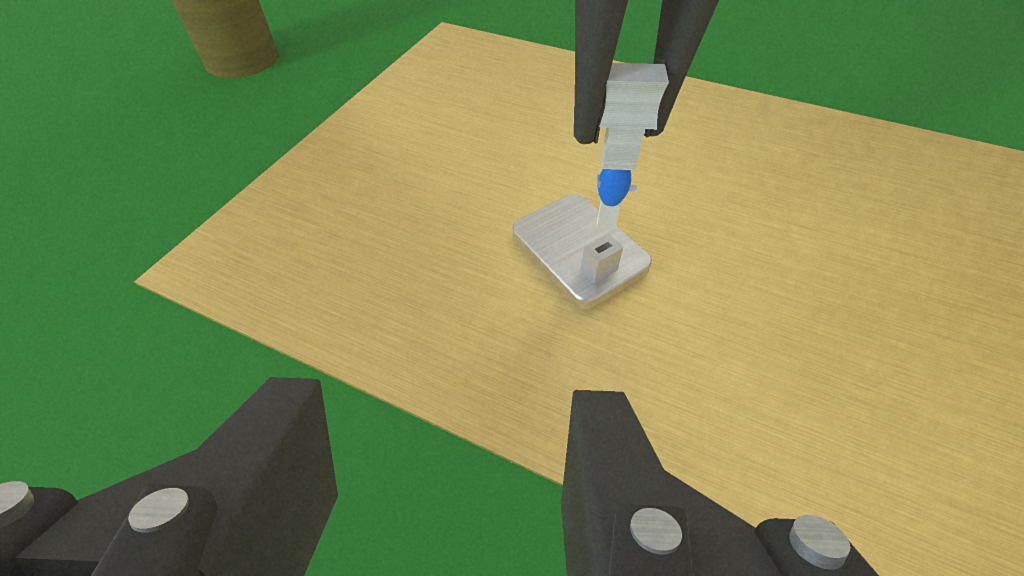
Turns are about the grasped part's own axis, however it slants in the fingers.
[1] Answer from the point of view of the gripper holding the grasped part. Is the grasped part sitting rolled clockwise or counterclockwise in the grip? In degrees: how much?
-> 23° clockwise
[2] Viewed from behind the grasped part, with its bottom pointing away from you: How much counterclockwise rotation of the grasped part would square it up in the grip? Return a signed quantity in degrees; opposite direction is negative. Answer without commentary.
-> 23
